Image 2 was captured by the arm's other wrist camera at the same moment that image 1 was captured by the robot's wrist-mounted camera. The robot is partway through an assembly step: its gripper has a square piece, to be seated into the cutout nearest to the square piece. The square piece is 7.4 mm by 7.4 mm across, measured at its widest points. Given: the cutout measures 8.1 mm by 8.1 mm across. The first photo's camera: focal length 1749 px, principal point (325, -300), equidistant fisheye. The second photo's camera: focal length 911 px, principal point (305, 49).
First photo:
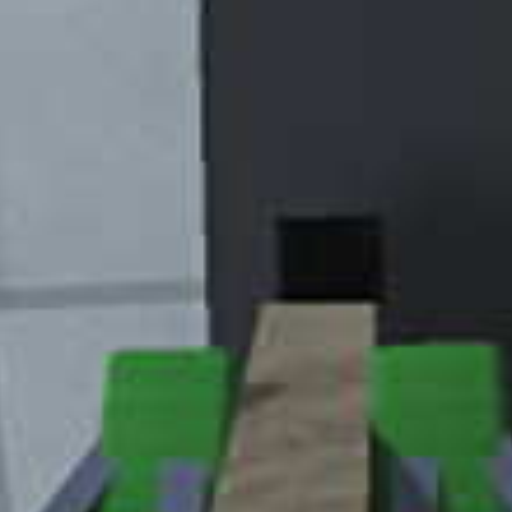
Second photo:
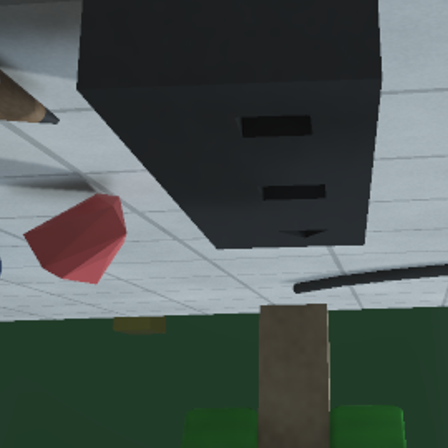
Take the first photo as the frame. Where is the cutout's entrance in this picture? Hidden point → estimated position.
(330, 267)

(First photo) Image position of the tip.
(319, 355)

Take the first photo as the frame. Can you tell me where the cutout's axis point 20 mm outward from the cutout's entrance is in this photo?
(317, 325)

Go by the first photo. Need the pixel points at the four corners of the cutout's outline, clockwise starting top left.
(275, 216), (382, 214), (385, 317), (278, 318)

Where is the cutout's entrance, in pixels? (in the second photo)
(292, 192)

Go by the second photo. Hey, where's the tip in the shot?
(294, 310)

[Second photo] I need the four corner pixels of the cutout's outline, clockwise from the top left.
(256, 186), (324, 184), (326, 198), (262, 200)

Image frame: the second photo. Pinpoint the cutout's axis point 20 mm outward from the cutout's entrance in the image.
(295, 364)

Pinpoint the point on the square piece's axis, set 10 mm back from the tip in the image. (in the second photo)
(295, 404)

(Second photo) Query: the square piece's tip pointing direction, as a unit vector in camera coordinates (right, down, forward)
[-0.01, -0.90, 0.44]

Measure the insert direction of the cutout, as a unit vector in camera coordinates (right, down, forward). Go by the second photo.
[-0.02, -0.93, 0.36]

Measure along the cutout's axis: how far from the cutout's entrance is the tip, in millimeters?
14 mm

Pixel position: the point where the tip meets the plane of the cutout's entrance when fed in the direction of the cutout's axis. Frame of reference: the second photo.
(292, 186)

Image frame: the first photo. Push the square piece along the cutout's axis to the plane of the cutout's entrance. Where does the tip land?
(329, 311)

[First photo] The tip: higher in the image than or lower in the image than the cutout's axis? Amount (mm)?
Lower, 4 mm

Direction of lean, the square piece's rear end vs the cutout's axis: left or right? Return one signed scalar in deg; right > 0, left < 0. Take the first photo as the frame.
0

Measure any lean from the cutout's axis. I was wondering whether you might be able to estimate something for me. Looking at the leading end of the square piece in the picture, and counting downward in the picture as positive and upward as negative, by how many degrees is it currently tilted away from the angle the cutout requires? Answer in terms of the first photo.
-5°

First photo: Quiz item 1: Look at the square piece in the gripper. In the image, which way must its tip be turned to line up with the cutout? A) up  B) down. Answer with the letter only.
B
